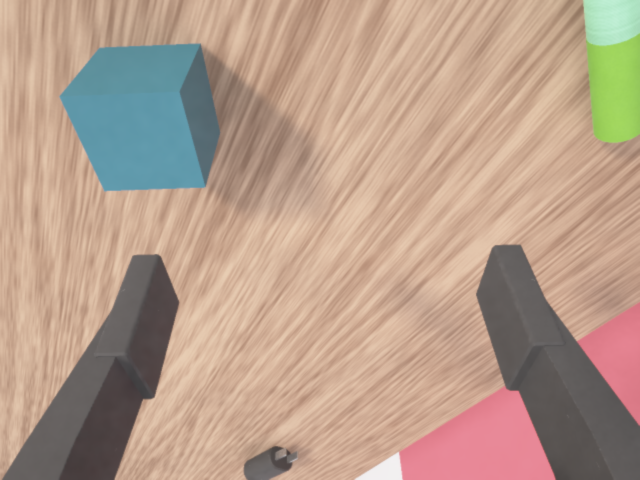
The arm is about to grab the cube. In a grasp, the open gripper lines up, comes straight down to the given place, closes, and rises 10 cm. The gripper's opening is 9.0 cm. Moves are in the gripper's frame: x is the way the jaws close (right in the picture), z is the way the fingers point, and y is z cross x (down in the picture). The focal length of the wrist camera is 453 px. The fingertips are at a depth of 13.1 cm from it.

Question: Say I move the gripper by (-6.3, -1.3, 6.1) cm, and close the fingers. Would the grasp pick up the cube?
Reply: Yes.
